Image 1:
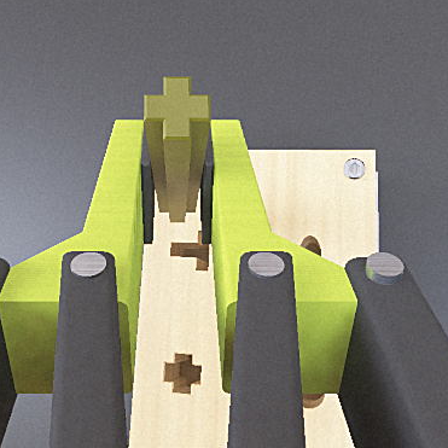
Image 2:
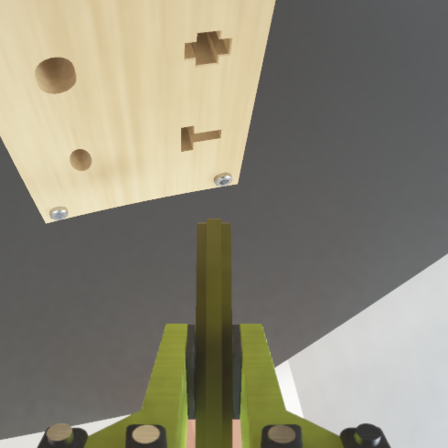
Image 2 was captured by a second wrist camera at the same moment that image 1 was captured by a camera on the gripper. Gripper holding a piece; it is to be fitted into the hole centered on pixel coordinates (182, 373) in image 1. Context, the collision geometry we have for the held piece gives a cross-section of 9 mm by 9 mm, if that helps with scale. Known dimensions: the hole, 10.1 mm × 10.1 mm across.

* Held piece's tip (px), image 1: [177, 205]
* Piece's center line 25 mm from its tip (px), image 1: [177, 183]
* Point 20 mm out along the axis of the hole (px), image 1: [163, 380]
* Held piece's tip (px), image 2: [213, 225]
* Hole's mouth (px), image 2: [207, 49]
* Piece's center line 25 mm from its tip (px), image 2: [213, 315]
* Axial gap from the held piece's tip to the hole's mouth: 23 mm
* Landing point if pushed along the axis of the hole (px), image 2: [194, 156]
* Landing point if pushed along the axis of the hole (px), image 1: [197, 219]
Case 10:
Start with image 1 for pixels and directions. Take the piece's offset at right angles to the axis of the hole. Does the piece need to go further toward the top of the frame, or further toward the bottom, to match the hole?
Further toward the bottom
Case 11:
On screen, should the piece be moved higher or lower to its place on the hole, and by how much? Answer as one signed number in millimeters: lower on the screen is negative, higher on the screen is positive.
-41 mm
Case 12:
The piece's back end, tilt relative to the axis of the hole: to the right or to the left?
Right
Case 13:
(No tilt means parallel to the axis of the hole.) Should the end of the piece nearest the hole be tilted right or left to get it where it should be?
right
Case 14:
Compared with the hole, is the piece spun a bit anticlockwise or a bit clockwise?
anticlockwise
